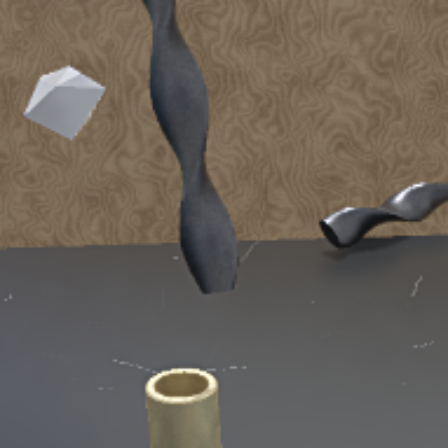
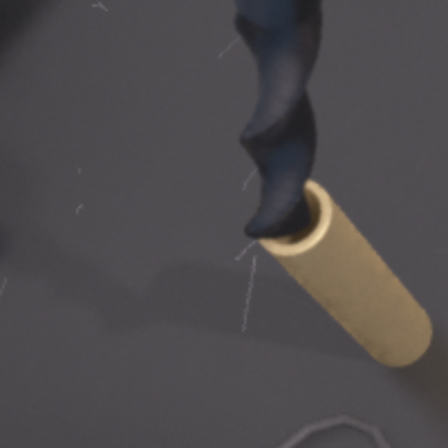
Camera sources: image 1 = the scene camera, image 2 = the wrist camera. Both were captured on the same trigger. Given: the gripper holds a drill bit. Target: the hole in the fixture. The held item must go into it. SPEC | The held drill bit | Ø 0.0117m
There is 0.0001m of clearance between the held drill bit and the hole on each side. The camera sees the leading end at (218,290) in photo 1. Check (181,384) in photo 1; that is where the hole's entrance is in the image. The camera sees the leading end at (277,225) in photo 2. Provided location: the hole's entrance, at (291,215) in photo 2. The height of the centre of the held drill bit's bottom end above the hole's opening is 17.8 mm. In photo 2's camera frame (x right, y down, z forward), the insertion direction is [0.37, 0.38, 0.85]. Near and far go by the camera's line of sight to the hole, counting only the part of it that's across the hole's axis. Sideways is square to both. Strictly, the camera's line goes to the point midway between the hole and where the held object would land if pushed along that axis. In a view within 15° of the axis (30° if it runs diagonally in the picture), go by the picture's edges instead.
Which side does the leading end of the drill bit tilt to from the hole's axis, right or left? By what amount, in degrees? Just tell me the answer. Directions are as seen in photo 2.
19° left
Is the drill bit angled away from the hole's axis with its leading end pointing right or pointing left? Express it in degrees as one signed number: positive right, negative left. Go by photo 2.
-19
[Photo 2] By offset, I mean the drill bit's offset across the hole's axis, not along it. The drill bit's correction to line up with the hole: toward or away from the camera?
Away
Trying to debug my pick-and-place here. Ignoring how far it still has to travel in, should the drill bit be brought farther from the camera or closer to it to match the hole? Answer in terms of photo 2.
Farther
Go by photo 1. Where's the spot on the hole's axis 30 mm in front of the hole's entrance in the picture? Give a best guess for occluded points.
(171,252)
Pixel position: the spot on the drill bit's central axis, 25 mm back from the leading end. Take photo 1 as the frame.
(194,170)
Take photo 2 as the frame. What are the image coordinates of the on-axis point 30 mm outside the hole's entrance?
(224,142)
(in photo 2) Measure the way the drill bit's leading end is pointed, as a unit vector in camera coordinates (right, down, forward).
[0.00, 0.46, 0.89]
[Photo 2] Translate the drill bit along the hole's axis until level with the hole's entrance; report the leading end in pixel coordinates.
(314,264)
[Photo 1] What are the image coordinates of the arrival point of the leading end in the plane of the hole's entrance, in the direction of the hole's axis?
(223,367)
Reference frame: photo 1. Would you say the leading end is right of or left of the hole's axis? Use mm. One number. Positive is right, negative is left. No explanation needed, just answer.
9.1
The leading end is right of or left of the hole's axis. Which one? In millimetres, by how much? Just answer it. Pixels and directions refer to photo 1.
9.1 mm right
